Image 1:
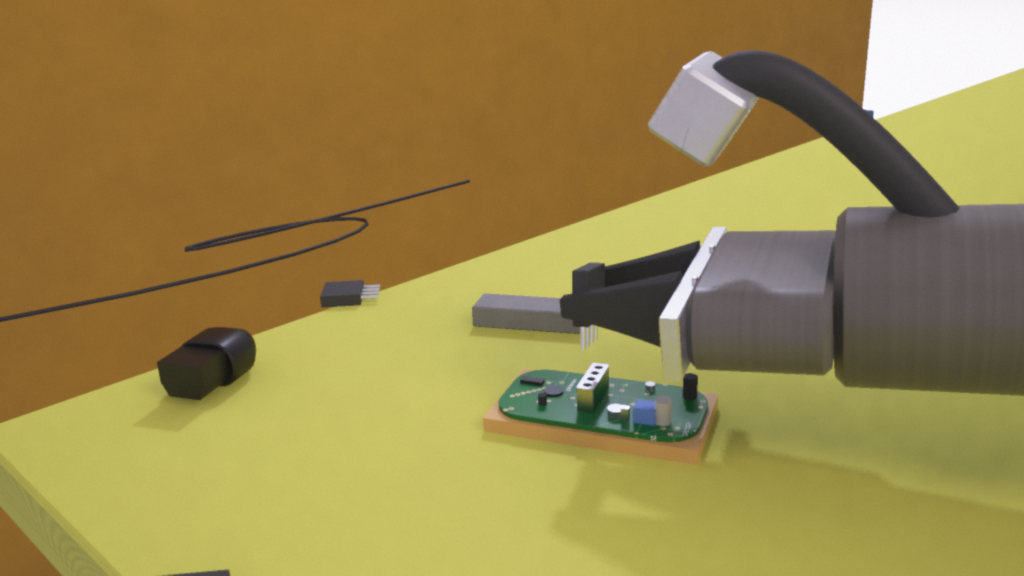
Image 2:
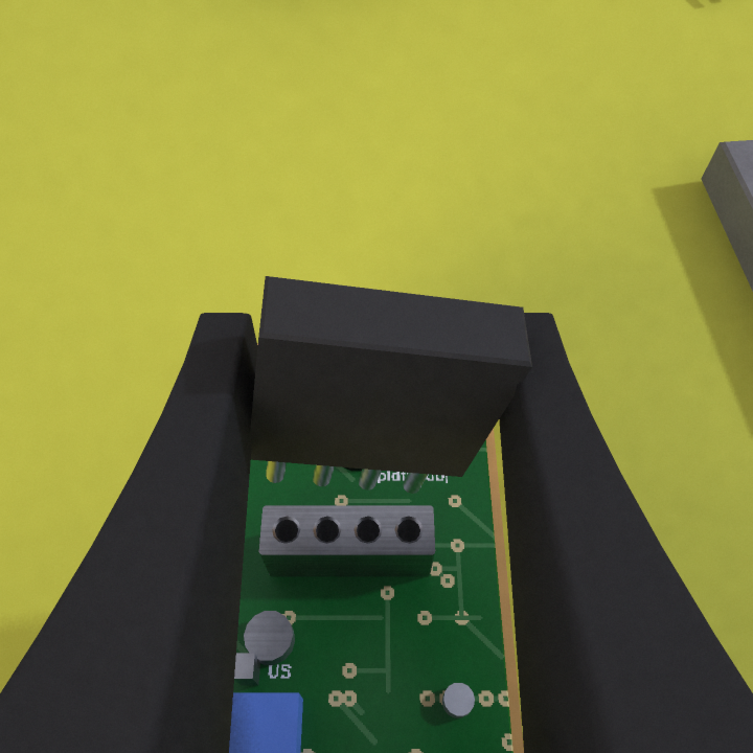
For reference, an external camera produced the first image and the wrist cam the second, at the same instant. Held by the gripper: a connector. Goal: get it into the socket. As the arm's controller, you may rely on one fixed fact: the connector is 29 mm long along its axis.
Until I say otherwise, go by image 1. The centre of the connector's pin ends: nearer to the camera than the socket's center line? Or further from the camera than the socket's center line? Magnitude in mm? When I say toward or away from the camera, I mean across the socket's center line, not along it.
0.4 mm further
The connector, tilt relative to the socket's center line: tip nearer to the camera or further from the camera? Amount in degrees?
11° nearer
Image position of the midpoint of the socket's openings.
(593, 375)
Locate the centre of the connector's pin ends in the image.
(589, 344)
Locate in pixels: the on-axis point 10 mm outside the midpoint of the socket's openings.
(592, 351)
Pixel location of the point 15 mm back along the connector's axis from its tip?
(589, 304)
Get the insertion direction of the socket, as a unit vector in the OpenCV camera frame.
[0.04, 0.94, 0.35]
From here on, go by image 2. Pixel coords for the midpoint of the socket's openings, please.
(347, 529)
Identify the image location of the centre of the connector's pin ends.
(344, 480)
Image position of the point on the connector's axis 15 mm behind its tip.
(368, 410)
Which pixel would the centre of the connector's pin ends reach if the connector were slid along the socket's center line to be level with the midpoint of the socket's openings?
(348, 519)
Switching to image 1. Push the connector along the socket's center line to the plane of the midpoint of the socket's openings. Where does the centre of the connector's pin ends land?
(589, 375)
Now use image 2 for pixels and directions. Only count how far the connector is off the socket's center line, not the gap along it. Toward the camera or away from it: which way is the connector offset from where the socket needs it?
Away
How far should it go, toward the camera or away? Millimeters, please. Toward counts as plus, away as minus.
+1.3 mm
